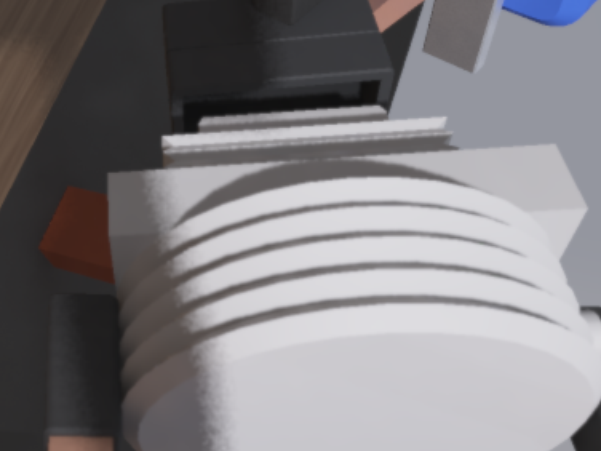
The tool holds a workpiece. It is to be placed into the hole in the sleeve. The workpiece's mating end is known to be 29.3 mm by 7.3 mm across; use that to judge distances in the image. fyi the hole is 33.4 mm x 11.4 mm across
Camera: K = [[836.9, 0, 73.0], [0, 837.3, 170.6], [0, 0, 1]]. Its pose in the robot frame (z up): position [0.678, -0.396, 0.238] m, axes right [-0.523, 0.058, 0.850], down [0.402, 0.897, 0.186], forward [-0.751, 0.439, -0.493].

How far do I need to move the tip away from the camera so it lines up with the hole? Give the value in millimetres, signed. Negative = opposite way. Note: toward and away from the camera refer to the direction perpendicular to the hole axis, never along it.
5
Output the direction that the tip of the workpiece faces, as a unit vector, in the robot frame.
[-0.80, -0.38, -0.46]
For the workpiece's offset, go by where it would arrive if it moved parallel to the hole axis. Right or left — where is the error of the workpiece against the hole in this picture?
Right
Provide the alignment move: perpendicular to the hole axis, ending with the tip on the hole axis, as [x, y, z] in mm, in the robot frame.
[-2.1, 5.1, -0.6]
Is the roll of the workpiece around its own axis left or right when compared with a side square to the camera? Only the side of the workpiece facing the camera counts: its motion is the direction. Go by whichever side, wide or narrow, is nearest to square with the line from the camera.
Right
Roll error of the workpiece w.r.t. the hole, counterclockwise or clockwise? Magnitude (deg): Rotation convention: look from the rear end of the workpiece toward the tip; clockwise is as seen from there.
Clockwise, 1 degree
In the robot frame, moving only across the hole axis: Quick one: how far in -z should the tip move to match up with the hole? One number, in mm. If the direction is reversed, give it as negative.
1
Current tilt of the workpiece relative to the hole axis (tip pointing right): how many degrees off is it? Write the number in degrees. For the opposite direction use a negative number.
0
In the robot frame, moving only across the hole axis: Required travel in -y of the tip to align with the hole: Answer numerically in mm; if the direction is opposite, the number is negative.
-5
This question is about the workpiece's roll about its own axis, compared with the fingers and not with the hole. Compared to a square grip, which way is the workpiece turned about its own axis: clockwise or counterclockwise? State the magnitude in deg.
Counterclockwise, 8 degrees
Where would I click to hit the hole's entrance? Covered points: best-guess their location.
(278, 111)
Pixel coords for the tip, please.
(288, 126)
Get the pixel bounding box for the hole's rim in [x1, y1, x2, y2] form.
[182, 79, 381, 141]
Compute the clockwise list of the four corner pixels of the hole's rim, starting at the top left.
(182, 96), (381, 79), (371, 126), (184, 141)
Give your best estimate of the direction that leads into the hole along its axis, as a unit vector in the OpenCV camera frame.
[0.01, -0.75, 0.66]
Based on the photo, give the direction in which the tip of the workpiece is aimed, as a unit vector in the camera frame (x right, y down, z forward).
[0.01, -0.75, 0.66]
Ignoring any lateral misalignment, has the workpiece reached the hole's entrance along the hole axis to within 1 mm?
No
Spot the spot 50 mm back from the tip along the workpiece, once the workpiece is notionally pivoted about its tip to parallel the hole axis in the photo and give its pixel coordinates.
(352, 415)
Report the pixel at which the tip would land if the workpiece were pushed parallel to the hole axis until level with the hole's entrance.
(279, 88)
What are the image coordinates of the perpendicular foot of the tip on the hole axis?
(286, 149)
